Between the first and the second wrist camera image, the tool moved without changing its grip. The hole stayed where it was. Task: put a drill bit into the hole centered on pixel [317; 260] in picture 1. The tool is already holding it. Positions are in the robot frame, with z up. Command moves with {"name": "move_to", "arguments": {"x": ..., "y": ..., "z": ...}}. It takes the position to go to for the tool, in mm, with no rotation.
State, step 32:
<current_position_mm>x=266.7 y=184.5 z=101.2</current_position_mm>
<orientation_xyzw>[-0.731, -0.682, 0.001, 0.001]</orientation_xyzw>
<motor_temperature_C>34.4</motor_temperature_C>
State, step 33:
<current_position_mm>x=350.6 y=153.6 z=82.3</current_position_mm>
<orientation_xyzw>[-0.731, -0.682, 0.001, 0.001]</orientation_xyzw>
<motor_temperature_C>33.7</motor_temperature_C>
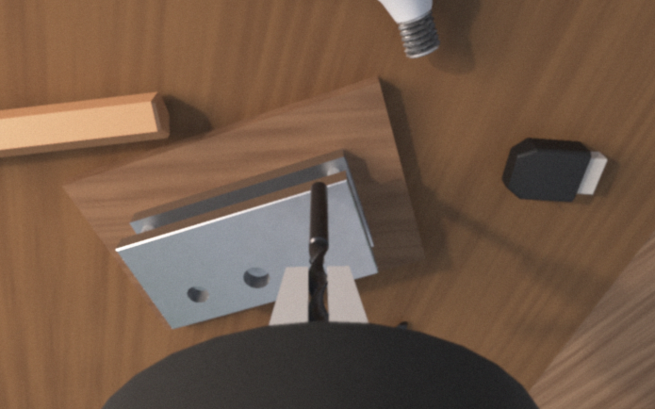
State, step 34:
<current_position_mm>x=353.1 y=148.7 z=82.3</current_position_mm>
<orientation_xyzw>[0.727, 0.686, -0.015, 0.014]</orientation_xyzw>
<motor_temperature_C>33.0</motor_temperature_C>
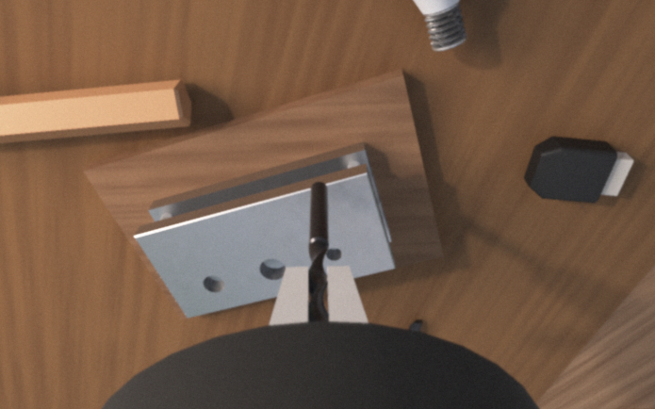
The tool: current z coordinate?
82.3
